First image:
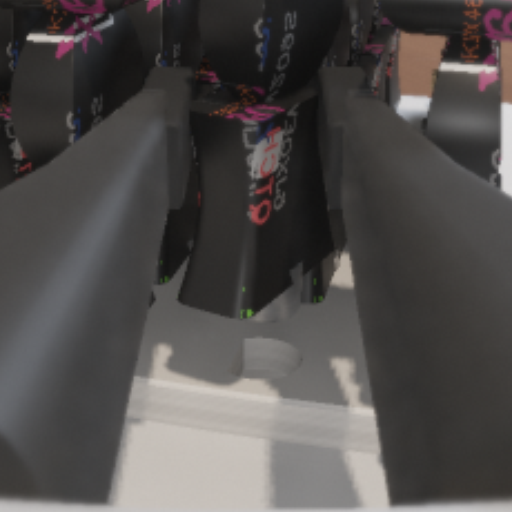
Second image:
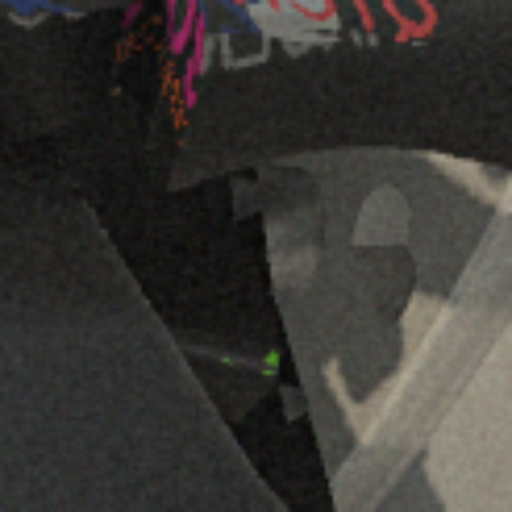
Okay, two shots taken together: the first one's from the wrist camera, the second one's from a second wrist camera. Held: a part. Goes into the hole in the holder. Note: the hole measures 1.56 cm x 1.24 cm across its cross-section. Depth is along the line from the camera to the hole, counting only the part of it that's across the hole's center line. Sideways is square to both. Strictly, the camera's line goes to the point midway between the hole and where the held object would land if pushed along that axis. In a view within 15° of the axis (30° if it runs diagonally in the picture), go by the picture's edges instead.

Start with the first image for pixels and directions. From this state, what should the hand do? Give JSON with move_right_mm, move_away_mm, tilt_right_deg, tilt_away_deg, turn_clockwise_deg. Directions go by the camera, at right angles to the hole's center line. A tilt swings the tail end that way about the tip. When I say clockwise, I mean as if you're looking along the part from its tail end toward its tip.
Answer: {"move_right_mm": 0.3, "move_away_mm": -5.3, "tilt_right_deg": -2, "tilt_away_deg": -2, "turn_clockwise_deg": -14}
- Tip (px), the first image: (259, 306)
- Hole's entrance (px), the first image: (259, 358)
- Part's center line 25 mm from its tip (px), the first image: (266, 178)
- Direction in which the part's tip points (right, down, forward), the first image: [-0.05, 0.97, 0.25]
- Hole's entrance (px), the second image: (382, 257)
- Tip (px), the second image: (297, 235)
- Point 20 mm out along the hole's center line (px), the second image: (205, 260)
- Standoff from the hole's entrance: 8 mm
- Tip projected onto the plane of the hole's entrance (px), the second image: (364, 233)
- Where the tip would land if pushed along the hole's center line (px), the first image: (258, 344)
